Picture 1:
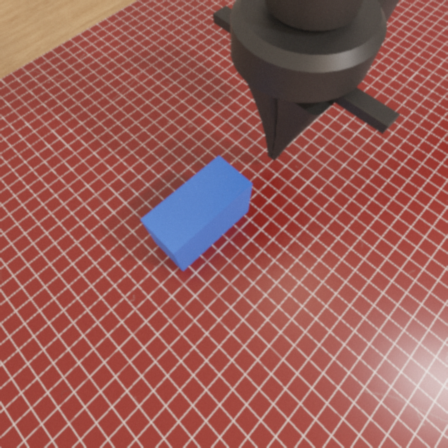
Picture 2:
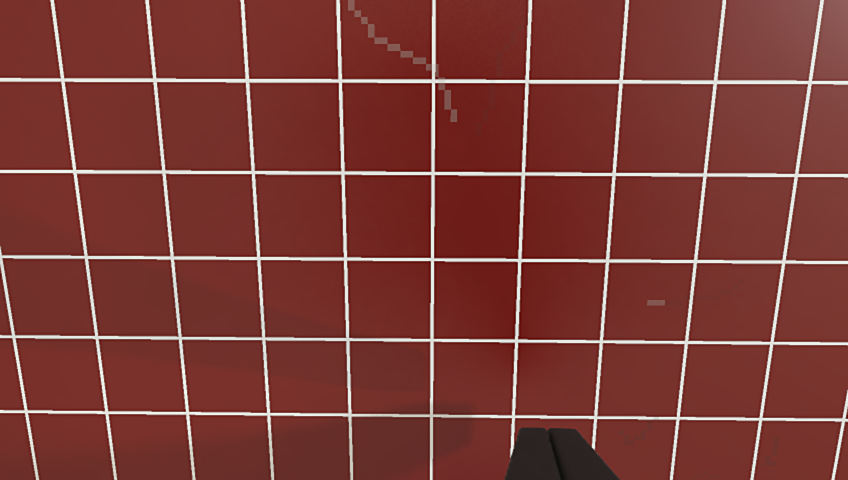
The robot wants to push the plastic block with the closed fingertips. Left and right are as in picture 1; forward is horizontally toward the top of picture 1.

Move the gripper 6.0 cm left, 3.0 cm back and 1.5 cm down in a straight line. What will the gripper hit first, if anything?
The plastic block
